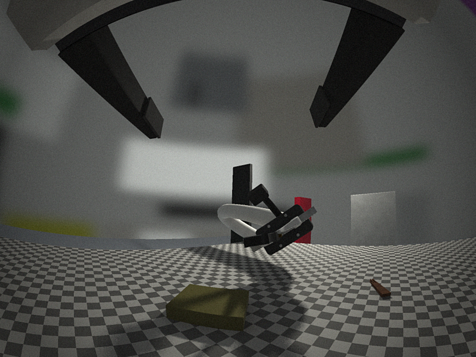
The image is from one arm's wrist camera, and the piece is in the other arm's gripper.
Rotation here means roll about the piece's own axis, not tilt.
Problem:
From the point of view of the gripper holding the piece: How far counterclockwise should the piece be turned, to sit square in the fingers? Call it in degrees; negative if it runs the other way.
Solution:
-20

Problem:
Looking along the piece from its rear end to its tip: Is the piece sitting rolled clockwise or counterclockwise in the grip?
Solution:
Counterclockwise
